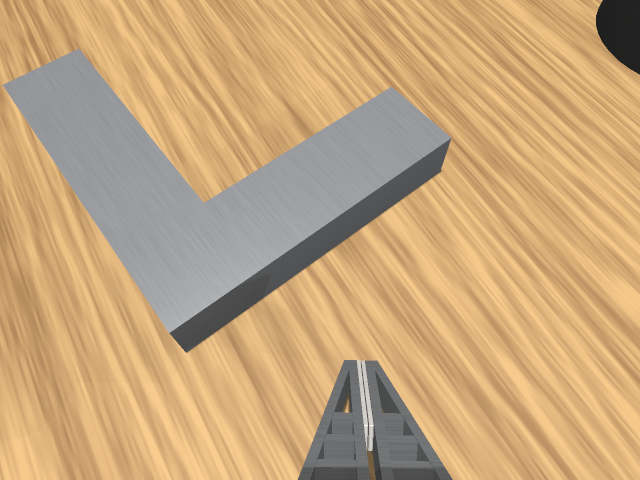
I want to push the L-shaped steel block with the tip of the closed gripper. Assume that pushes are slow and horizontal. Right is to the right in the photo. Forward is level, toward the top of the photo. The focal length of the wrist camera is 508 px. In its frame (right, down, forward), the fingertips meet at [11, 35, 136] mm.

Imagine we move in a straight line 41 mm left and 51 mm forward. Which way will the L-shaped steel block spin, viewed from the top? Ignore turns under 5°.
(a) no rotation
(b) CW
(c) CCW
a
